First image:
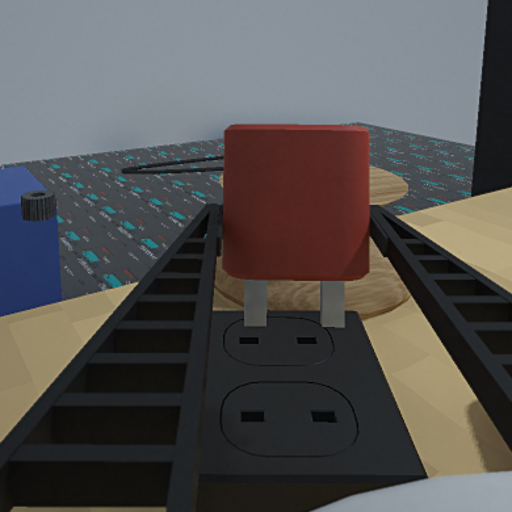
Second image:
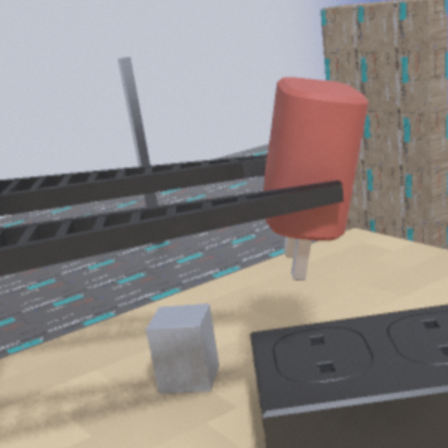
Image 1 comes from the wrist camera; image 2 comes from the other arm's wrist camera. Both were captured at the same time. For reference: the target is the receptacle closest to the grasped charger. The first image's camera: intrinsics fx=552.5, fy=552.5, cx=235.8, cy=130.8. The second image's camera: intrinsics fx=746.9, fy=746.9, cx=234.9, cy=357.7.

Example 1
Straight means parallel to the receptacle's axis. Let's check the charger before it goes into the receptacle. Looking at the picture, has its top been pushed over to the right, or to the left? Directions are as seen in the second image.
Right
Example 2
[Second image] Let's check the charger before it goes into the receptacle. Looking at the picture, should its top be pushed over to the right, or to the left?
Left
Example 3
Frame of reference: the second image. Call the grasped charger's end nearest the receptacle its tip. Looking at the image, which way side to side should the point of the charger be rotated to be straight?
Right
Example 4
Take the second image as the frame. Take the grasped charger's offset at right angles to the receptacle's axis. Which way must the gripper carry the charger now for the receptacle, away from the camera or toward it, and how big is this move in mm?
Away from the camera, 0.9 mm.
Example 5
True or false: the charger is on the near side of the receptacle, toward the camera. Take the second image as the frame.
True
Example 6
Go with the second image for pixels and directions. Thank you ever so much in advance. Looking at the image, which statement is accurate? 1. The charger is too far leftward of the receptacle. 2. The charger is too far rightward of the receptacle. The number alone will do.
1
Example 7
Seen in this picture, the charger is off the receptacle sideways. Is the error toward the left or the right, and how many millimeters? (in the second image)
Toward the left, 6.4 mm
